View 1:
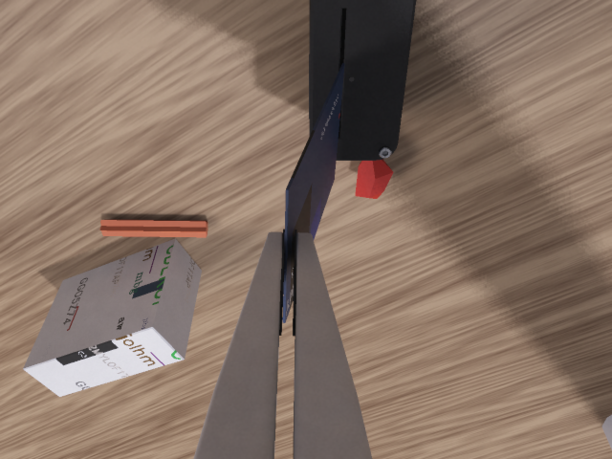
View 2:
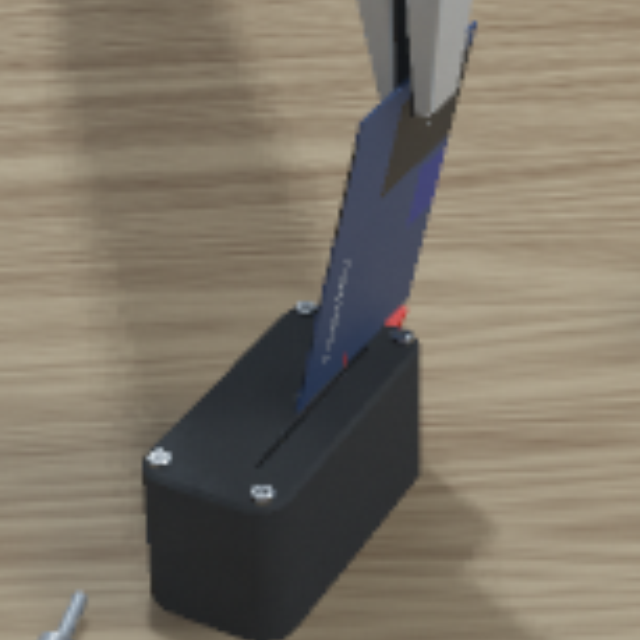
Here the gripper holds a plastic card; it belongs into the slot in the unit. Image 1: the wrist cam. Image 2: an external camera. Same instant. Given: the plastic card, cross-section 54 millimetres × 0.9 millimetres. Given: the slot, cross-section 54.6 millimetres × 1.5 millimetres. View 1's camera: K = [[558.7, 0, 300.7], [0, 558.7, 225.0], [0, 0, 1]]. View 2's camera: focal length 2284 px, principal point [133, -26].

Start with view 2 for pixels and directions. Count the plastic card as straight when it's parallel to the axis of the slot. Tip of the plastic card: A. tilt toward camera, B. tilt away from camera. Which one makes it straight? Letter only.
A

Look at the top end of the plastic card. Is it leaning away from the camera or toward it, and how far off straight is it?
Toward the camera, 8 degrees

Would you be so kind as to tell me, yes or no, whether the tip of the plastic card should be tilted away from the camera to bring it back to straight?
No

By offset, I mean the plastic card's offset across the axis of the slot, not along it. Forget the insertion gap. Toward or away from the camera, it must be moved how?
Toward the camera

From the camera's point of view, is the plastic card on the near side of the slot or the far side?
The far side.

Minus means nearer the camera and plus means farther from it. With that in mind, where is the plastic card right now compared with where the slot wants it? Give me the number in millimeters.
+17.1 mm

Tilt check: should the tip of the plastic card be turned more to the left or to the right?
right

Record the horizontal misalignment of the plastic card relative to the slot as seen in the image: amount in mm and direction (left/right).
9.9 mm right

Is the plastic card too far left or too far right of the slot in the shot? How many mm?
Right, 9.9 mm

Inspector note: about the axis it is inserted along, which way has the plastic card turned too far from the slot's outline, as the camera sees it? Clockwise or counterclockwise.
clockwise

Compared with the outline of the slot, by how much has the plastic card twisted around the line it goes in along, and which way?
Clockwise, 2°.
